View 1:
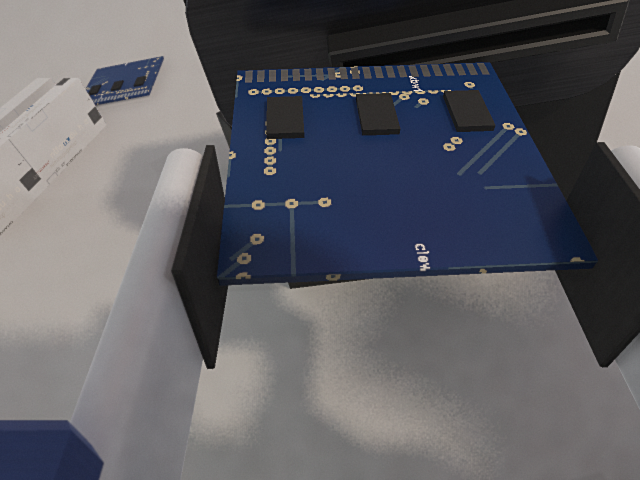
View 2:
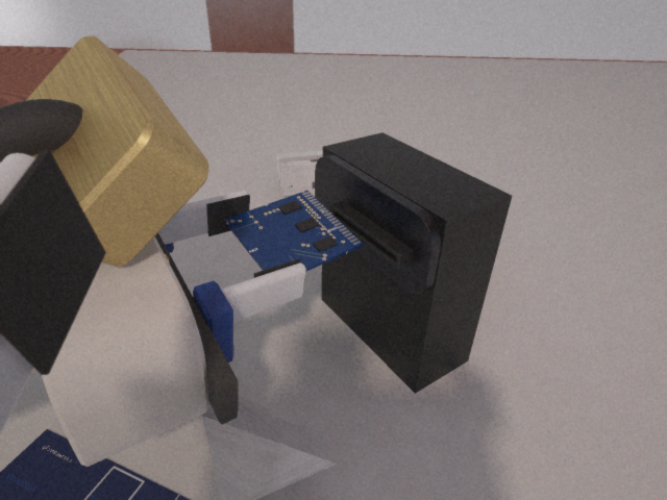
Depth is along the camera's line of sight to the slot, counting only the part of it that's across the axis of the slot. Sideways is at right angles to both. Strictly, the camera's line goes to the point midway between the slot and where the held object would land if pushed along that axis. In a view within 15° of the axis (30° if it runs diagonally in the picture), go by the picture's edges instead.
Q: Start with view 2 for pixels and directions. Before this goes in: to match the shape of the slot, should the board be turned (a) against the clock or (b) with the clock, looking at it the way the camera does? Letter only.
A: a

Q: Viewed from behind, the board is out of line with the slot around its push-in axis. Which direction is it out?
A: Clockwise

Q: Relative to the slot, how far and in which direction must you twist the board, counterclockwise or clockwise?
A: Twist it 10° counterclockwise.

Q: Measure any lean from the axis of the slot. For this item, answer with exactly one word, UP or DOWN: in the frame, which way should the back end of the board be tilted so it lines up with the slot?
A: UP

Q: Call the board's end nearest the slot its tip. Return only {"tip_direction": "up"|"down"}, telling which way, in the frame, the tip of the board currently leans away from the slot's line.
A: {"tip_direction": "up"}

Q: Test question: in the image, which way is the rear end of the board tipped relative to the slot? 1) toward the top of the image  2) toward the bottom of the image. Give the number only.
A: 2

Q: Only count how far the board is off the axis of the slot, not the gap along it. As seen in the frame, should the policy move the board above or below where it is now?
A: Below

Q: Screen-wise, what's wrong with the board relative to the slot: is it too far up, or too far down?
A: It's too far up on the screen.

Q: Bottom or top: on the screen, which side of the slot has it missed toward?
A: top

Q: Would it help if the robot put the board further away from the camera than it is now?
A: No

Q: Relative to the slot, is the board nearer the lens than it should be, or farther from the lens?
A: Farther
